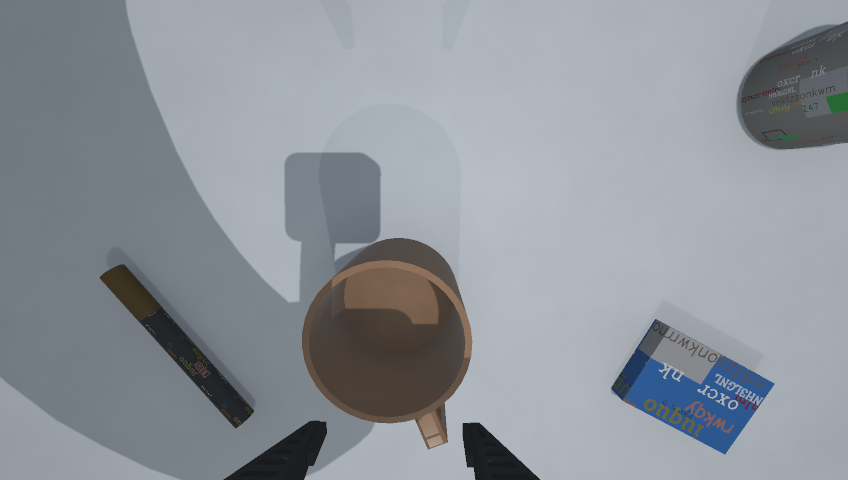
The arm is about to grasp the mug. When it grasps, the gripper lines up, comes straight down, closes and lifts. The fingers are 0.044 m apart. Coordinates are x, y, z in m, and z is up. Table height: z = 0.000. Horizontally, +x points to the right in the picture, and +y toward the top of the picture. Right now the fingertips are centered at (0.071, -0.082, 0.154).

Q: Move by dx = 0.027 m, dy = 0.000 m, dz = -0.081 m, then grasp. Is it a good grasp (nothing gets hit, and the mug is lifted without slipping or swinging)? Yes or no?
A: Yes
